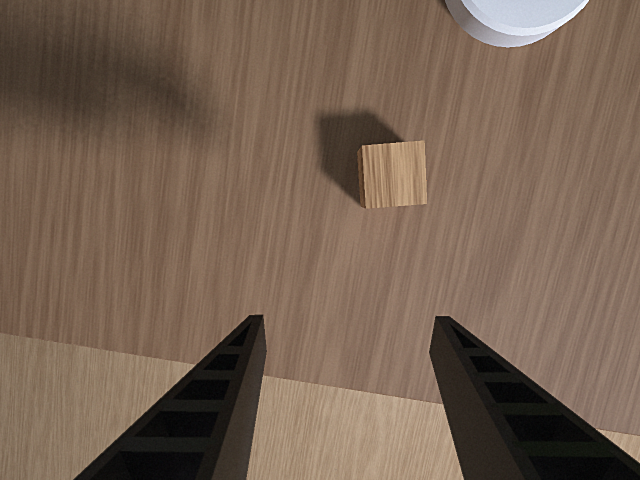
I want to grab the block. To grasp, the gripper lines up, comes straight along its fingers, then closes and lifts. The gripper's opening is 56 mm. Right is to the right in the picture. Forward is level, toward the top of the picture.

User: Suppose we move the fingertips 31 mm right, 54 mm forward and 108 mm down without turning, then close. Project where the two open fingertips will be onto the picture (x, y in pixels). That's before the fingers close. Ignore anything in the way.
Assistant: (343, 181) and (435, 181)

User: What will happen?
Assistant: It's held firmly, and lifts cleanly.
